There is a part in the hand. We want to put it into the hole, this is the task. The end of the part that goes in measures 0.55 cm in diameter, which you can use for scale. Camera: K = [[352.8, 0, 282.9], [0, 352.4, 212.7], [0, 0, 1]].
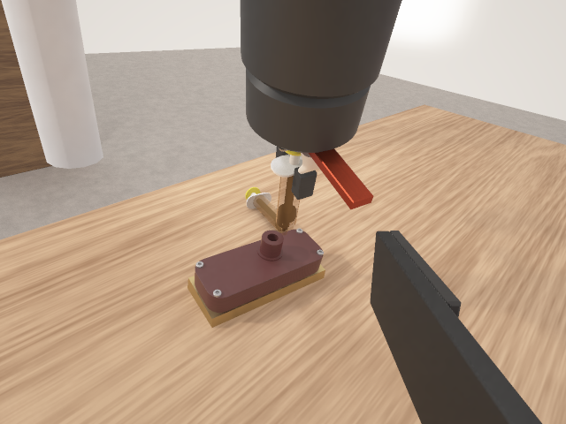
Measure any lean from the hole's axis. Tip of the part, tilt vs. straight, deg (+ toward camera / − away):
-13°
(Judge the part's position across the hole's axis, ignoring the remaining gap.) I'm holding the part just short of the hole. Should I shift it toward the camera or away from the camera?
I should shift it toward the camera.
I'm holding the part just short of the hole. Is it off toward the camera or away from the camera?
It's off away from the camera.
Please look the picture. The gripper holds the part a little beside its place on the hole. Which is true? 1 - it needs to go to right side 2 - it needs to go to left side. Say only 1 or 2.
2
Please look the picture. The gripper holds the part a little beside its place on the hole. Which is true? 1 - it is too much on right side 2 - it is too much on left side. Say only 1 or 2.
1
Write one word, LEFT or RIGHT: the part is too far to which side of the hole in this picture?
RIGHT
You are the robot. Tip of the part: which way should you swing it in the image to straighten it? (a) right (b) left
b
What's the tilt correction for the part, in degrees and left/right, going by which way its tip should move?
3° left
